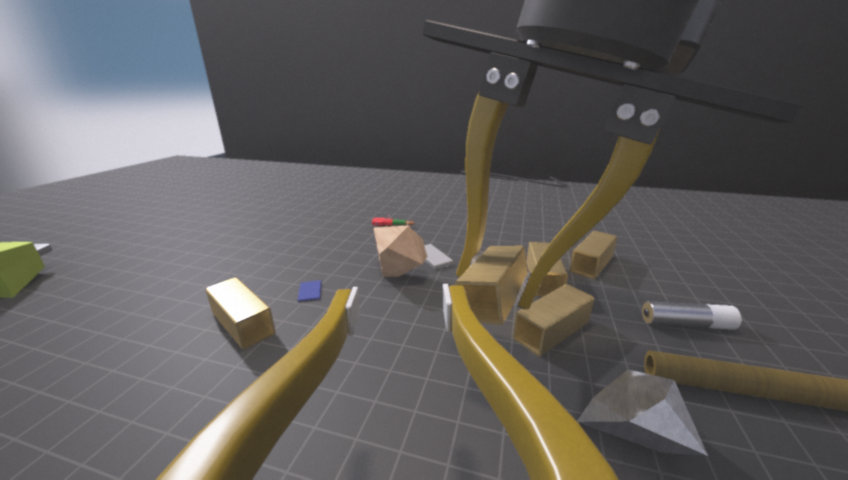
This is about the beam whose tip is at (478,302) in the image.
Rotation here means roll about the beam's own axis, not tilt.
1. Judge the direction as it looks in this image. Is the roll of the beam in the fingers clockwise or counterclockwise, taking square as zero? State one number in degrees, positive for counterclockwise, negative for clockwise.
26
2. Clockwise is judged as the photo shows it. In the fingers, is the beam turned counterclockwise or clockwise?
counterclockwise
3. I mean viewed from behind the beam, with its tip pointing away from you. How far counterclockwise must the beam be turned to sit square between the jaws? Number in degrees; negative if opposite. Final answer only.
26
